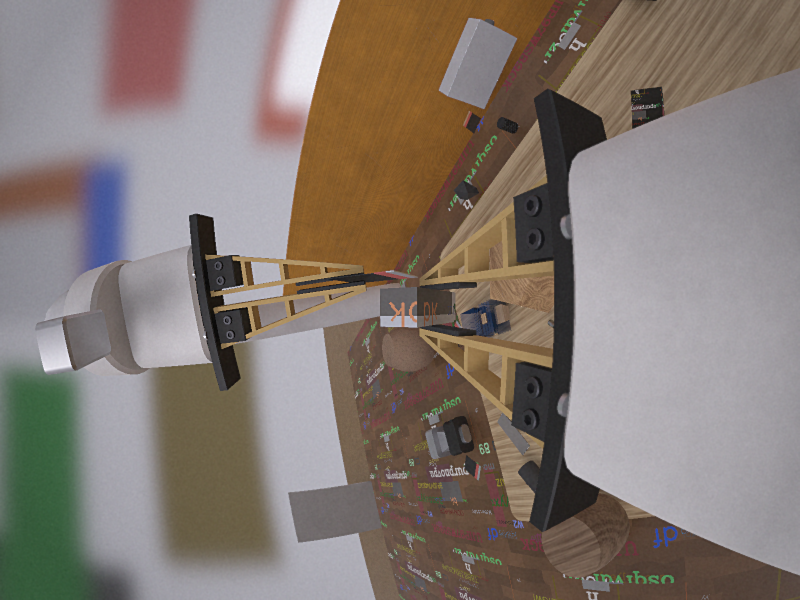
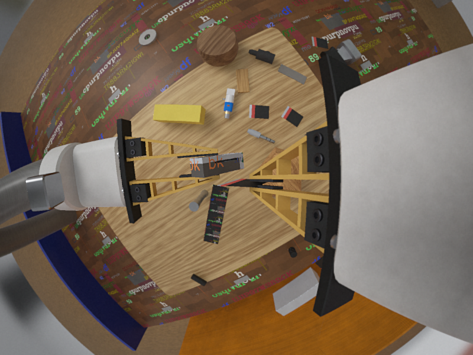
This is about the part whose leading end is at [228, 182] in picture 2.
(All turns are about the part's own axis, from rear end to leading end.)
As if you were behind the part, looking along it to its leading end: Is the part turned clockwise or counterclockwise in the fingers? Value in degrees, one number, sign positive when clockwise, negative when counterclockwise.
-12

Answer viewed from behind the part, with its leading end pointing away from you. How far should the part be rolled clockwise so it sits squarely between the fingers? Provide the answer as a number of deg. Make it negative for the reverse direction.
12
